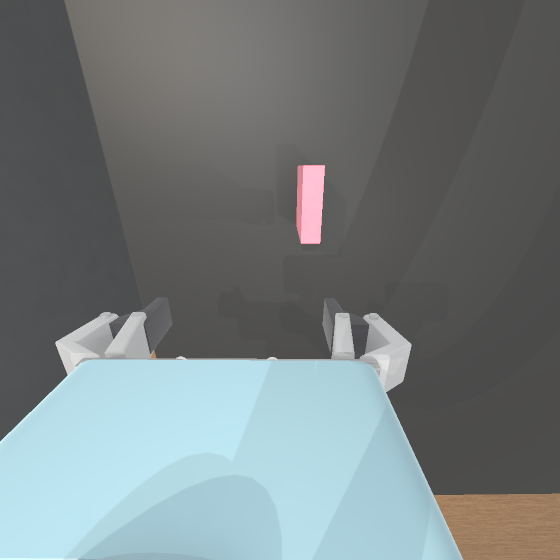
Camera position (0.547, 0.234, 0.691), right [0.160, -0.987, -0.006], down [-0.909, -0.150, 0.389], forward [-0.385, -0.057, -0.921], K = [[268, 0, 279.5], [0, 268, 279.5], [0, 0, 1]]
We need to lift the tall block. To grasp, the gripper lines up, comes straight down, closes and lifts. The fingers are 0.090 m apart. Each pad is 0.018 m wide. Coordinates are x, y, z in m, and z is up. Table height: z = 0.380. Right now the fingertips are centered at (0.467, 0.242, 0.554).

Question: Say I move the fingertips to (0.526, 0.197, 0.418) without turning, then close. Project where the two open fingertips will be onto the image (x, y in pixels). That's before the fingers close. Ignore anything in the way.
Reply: (269, 196) and (361, 197)

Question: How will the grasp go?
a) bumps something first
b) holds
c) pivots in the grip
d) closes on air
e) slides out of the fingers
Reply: b

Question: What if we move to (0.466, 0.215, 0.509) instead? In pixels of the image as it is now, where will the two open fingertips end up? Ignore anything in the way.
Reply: (229, 287) and (349, 288)

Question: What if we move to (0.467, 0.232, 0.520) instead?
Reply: (201, 289) and (329, 289)
